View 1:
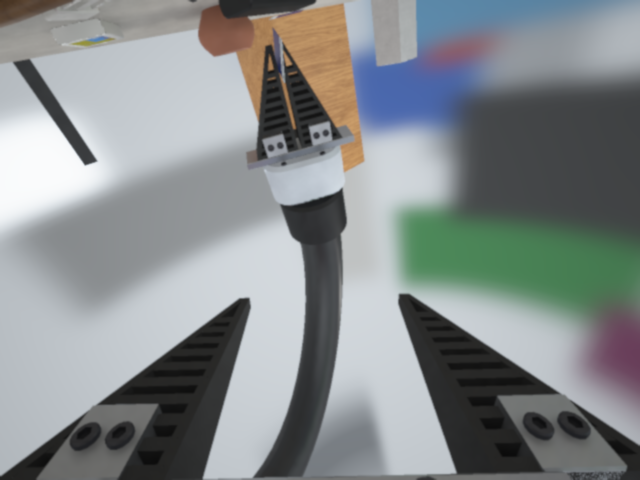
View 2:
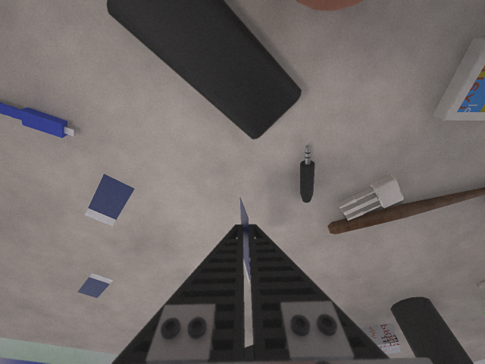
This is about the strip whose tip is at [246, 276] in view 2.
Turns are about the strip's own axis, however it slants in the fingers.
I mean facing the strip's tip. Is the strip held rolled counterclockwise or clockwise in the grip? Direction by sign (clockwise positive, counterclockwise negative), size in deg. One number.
10.7
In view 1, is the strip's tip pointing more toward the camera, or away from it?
toward
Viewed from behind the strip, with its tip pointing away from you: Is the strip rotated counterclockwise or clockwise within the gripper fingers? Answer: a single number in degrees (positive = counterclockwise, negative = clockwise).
10.7
